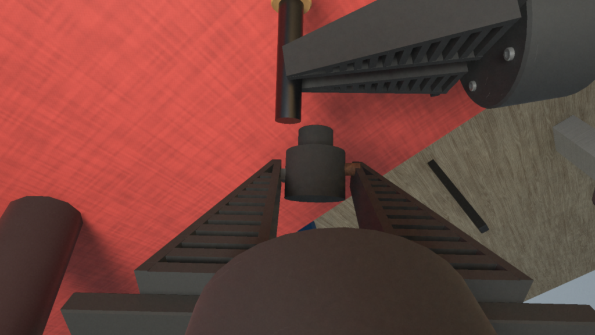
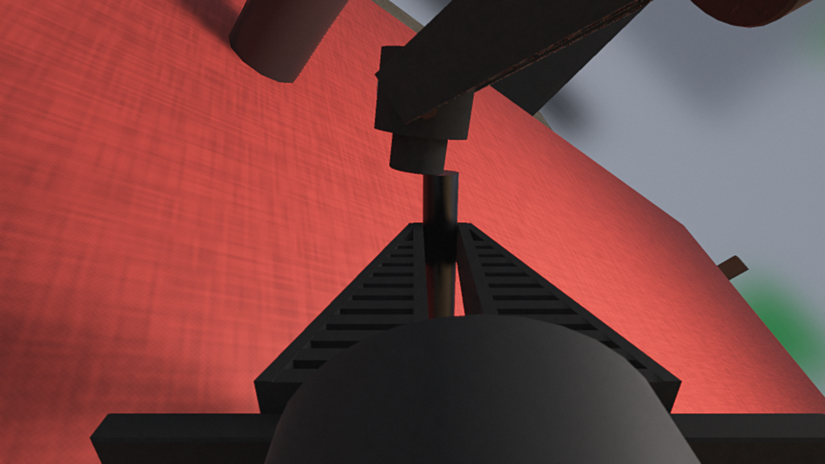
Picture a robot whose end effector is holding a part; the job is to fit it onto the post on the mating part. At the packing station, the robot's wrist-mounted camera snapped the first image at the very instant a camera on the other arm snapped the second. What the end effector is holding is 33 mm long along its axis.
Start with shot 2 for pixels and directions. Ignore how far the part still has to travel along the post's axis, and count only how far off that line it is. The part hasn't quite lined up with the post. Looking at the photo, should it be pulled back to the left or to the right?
It should be pulled back to the right.
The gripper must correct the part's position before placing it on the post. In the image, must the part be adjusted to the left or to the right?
To the right
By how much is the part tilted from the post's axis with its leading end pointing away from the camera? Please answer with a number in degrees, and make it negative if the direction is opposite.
0.5
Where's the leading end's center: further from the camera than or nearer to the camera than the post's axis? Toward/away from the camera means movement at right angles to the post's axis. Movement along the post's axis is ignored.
Nearer
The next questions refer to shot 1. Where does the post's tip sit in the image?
(288, 120)
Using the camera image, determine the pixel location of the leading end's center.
(315, 130)
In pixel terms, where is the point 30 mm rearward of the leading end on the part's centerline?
(314, 191)
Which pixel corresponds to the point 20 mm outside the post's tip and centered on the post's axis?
(286, 163)
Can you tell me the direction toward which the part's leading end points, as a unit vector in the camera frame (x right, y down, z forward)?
[0.03, -0.98, 0.22]
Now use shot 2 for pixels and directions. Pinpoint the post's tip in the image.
(440, 172)
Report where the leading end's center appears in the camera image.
(416, 169)
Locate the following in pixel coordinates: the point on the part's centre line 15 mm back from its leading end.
(422, 119)
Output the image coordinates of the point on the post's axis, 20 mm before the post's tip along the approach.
(442, 111)
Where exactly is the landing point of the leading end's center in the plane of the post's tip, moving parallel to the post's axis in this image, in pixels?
(416, 178)
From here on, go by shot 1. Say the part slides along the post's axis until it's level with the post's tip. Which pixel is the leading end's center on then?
(315, 124)
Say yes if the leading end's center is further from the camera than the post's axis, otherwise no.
Yes
